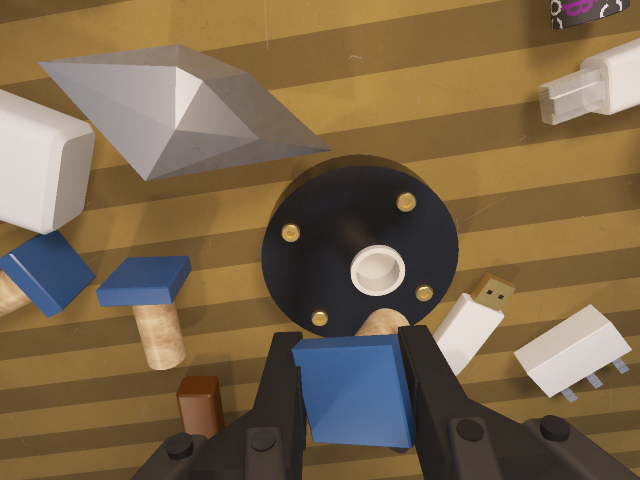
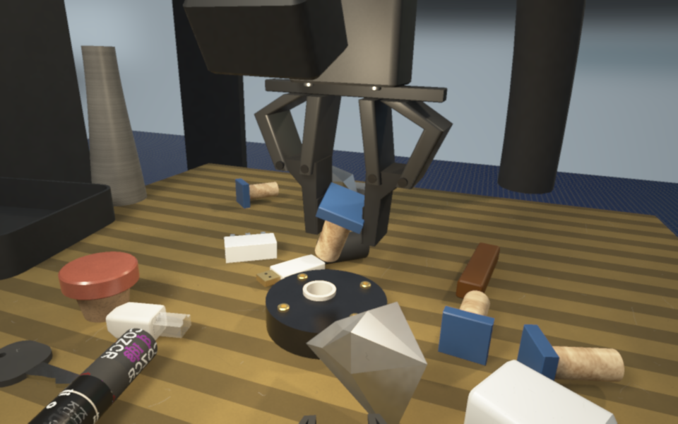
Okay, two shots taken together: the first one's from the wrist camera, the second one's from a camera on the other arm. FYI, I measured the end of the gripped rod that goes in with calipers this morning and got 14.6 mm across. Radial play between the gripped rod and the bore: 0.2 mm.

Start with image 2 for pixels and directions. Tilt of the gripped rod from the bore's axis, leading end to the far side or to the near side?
far side

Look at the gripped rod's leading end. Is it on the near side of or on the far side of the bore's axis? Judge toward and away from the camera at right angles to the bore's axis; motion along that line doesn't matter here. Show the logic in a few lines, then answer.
Image 2: leading end at [327, 252], bore at [319, 288]
Image 1: leading end at [387, 330], bore at [377, 272]
Let g be the gap along the axis, d the offset away from image 2's camera, and s the offset to the right in image 2
s ≈ 4.1 mm
In image 2 it looks 20.8 mm out along the axis: 0.87 g + 0.5 d = 20.8
In image 1 it looks 18.2 mm out along the axis: 0.5 g + 0.85 d + 0.16 s = 18.2
Solving: g = 18.2 mm, d = 9.9 mm
Answer: far side

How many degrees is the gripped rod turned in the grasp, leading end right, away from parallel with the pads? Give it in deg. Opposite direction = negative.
-22
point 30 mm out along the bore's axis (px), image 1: [393, 324]
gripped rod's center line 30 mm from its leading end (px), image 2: [341, 215]
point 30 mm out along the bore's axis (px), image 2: [320, 240]
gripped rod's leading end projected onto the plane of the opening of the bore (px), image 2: [326, 280]
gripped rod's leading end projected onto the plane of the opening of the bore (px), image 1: [379, 298]

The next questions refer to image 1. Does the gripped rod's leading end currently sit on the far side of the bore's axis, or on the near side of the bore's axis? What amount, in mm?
far side, 10.4 mm

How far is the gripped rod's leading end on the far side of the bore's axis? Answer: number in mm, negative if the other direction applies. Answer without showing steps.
10.4

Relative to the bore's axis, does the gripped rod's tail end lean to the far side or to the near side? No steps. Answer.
near side

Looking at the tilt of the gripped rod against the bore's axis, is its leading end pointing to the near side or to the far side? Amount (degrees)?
far side, 19°
